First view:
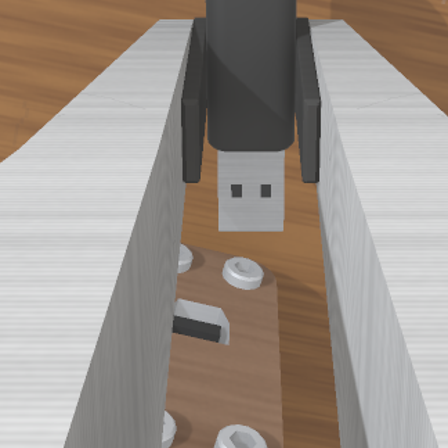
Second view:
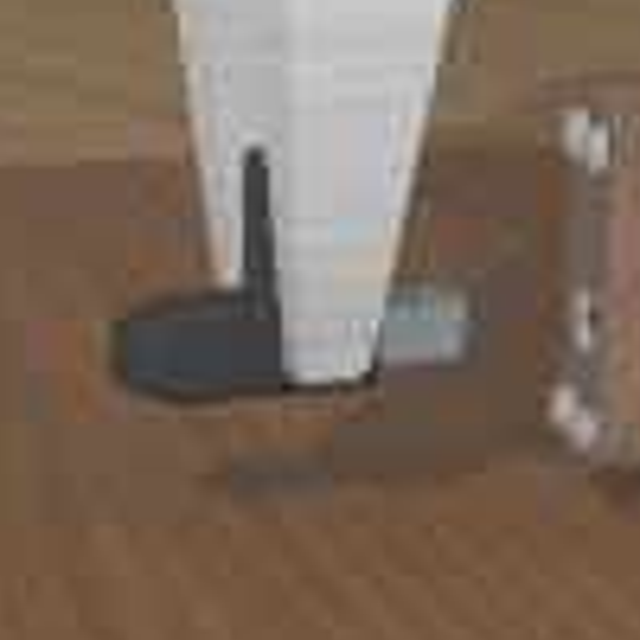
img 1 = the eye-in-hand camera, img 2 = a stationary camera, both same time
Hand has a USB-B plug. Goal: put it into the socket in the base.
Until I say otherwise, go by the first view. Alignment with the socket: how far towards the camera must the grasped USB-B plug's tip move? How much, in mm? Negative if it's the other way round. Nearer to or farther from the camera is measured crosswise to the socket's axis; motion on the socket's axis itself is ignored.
0.6
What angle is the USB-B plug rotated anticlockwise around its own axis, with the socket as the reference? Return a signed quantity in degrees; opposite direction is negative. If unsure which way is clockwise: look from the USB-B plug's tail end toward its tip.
0.0
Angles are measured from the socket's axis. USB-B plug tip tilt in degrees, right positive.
14.7
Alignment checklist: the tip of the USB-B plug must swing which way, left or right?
left
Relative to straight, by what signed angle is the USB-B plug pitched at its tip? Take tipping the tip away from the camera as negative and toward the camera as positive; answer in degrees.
-2.1°
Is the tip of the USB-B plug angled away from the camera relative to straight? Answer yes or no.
yes
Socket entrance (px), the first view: (198, 320)
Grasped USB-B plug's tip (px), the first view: (251, 217)
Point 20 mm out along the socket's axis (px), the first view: (237, 186)
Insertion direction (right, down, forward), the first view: [-0.26, 0.92, 0.31]
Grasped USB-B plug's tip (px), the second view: (451, 323)
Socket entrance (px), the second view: (585, 323)
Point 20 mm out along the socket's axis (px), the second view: (425, 327)
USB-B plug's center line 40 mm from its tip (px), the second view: (156, 351)
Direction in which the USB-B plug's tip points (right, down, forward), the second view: [0.95, -0.11, 0.29]
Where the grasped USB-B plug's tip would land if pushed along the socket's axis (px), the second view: (579, 319)
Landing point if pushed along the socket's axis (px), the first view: (219, 324)
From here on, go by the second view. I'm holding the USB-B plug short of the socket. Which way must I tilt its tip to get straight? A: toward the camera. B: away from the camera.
A
